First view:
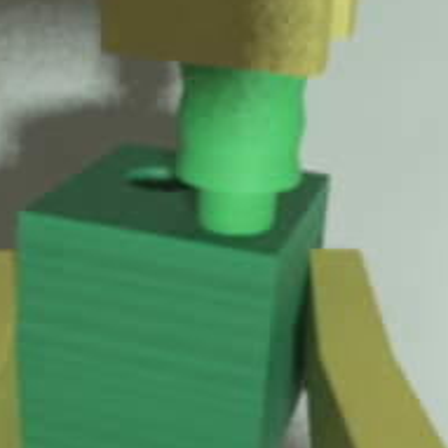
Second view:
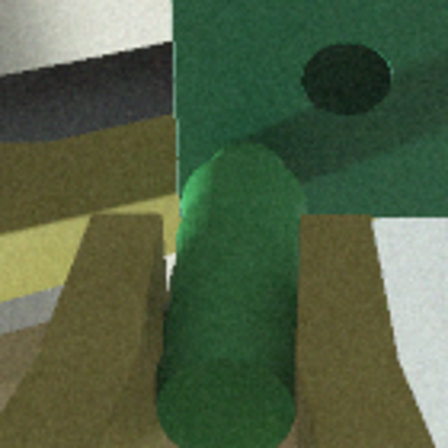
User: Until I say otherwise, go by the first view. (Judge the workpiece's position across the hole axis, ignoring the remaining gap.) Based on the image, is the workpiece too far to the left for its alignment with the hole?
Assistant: No

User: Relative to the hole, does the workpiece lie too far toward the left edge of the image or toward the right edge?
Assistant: It lies too far toward the right edge.

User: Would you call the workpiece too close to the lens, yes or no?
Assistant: Yes
